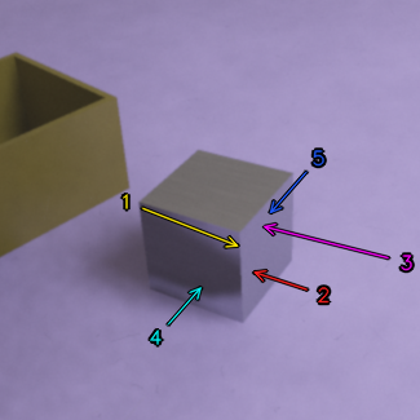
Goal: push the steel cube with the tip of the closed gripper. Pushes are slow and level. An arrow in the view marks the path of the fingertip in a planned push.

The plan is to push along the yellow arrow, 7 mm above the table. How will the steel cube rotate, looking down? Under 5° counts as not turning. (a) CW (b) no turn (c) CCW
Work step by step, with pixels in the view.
The push goes from [142, 208] to [237, 245].
In the view, it goes mostly right.
The center of mass is at [219, 232]. Projected to the push's height, it's at [221, 262].
The push's line passes above the center of mass.
Pushing right, above the center of mass, turns it clockwise.
Answer: a
